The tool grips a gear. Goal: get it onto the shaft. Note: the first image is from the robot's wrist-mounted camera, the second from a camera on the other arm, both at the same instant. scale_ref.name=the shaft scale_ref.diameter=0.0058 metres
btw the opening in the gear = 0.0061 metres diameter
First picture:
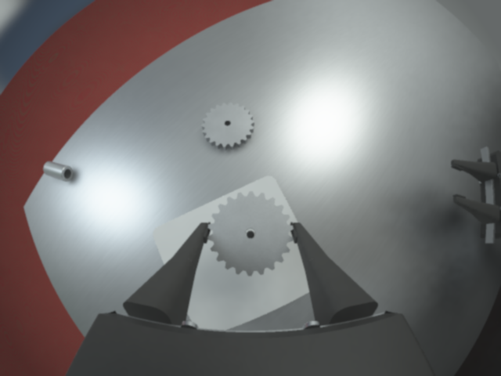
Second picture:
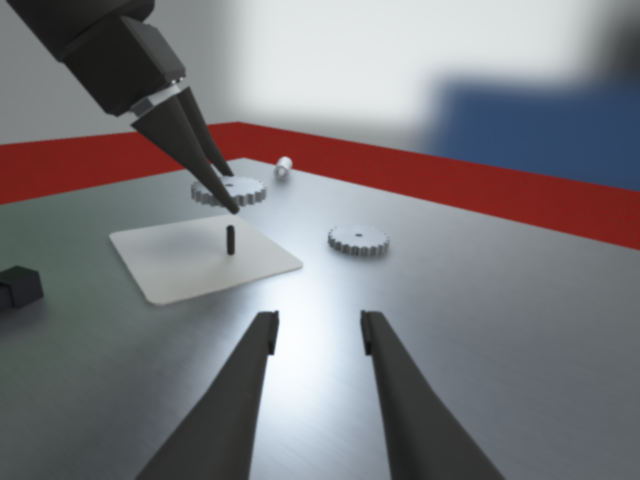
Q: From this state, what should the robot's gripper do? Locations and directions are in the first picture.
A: It's lined up and straight, so slide it straight on.
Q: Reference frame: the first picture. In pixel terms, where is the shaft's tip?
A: (250, 234)
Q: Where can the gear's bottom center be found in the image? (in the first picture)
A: (250, 233)
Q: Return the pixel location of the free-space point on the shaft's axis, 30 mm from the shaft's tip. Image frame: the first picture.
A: (250, 233)
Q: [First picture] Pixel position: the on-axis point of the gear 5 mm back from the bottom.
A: (250, 233)
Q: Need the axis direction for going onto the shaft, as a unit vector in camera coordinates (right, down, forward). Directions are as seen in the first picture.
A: [0.00, 0.25, 0.97]
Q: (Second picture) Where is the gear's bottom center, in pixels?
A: (229, 196)
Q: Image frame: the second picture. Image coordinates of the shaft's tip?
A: (230, 225)
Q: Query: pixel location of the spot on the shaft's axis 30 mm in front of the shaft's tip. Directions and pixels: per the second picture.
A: (229, 183)
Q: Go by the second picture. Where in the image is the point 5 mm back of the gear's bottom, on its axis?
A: (229, 188)
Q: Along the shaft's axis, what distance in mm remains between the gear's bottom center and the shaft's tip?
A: 21.5 mm
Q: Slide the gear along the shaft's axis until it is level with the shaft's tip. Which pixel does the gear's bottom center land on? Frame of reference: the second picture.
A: (230, 225)
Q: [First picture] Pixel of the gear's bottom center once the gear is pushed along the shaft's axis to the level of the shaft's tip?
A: (250, 234)
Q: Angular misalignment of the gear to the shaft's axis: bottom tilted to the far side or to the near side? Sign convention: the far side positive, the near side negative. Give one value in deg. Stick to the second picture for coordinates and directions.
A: 0
